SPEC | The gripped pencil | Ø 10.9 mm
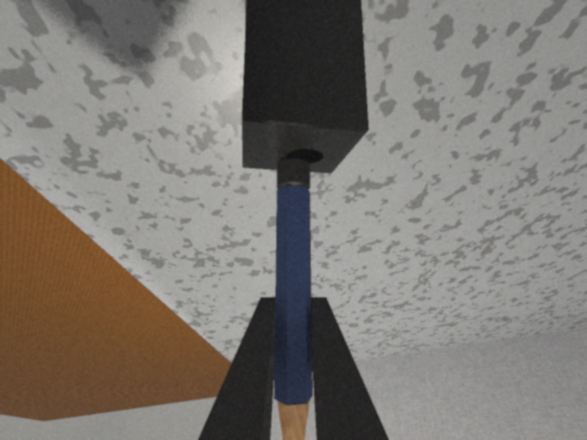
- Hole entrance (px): (304,157)
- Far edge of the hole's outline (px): (304,164)

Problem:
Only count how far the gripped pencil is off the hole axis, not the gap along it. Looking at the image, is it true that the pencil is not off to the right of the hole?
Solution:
Yes
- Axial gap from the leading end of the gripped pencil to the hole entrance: 0.2 mm
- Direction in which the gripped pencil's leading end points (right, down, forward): [0.00, -0.98, 0.20]
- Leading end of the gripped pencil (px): (293,163)
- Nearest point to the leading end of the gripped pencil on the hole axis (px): (304,157)
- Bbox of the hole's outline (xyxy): [286, 148, 323, 164]

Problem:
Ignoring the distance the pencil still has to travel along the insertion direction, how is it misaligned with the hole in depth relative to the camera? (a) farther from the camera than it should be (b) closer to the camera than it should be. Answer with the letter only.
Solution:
a
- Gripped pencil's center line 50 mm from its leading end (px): (293,325)
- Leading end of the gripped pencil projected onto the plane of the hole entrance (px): (293,162)
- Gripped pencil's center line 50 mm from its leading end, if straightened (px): (293,325)

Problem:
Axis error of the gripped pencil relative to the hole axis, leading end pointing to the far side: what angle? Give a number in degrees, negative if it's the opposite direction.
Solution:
0
